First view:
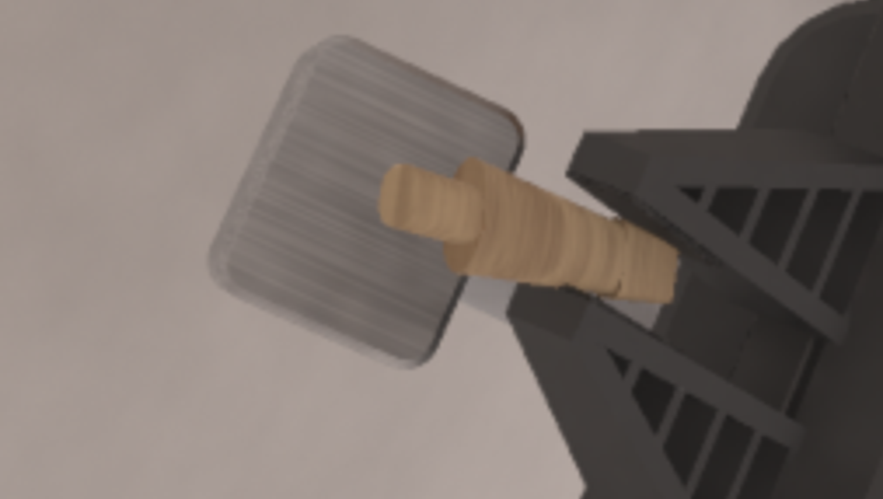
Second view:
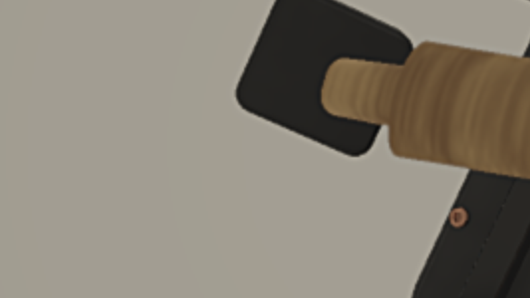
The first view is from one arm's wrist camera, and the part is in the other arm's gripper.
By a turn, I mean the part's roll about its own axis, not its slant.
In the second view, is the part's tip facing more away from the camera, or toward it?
away
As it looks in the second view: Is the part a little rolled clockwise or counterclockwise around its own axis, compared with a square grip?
clockwise
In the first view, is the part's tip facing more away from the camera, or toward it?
toward
